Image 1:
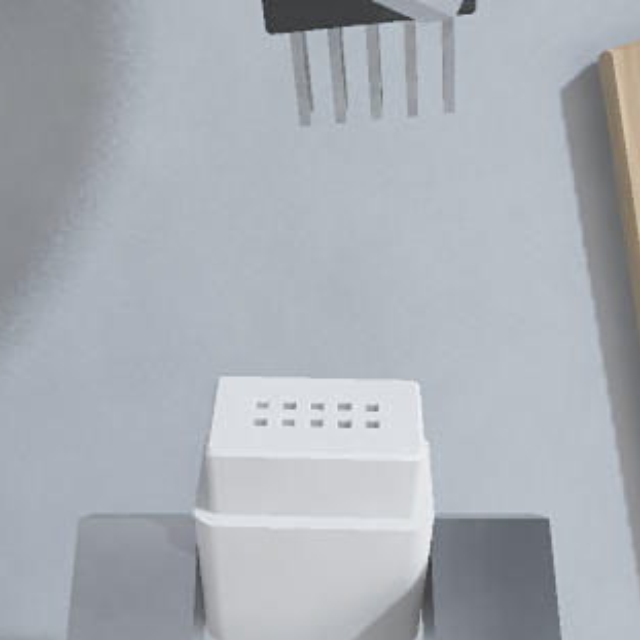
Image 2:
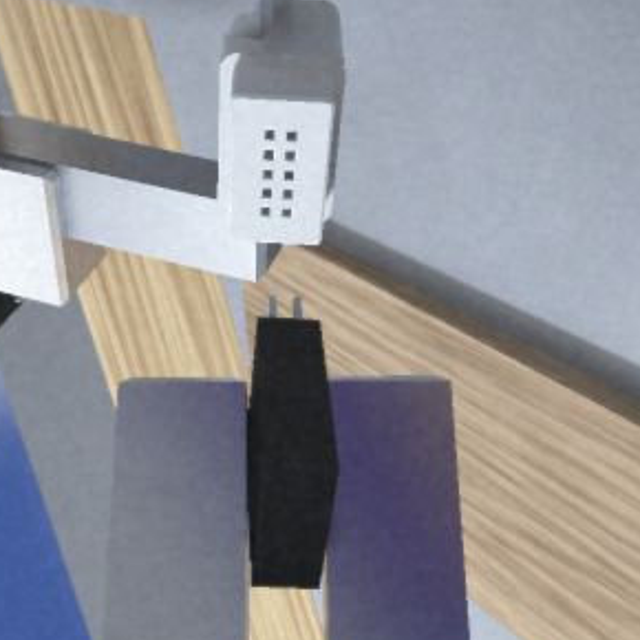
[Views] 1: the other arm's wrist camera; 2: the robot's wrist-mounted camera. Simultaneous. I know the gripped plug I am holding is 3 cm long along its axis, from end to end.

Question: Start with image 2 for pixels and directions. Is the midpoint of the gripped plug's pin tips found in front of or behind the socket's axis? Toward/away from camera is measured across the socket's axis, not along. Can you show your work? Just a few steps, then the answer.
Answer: Image 2: tip at (279,341), socket at (278,175)
Image 1: tip at (377,111), socket at (316,413)
Let g be the gap along the axis, d the offset away from image 2's camera, and s the offset to the right in image 2
s ≈ 0.1 mm
In image 2 it looks 16.8 mm out along the axis: 0.5 g + 0.87 d = 16.8
In image 1 it looks 21.3 mm out along the axis: 0.8 g + 0.03 d + 0.6 s = 21.3
Solving: g = 26.4 mm, d = 4.1 mm
Answer: behind
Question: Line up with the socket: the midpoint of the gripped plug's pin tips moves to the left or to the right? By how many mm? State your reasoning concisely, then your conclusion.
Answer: Tip at (279,341), socket at (278,175)
Gap along the axis ≈ 26.4 mm
Pushed straight in, it lands at (279,205)
Its miss has a component of 0.5 px to the right
Scale that way ≈ 8.28 px/mm
Offset = 0.5 / 8.28 = 0.1 mm
Answer: left, 0.1 mm
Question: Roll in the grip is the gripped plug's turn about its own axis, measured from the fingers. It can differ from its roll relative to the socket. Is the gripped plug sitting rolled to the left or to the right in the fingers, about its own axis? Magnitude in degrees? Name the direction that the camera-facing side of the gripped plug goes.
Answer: right, 6 degrees
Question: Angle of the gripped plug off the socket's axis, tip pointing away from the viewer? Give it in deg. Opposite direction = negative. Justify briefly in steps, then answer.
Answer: If it were straight, the gripped plug would be seen about 39° from end-on
It's seen about 32° from end-on
Its tail end leans 39 - 32 = 7° toward the viewer, so its tip points away from the viewer
Answer: 7
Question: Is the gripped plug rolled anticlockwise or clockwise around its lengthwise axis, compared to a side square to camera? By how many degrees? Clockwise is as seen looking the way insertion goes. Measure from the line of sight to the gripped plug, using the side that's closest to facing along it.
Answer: clockwise, 9 degrees
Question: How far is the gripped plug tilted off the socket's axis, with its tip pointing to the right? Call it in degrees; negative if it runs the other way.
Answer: -2
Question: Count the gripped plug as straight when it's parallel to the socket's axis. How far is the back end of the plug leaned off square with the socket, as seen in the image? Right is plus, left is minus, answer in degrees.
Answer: 2°
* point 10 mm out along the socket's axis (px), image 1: (317,316)
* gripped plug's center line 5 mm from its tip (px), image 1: (372,33)
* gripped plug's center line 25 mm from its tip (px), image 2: (290,495)
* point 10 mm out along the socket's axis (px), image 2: (278,221)
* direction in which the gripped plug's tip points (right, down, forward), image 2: [-0.05, -0.64, 0.77]
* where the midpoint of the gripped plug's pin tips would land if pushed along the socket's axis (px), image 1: (360,412)
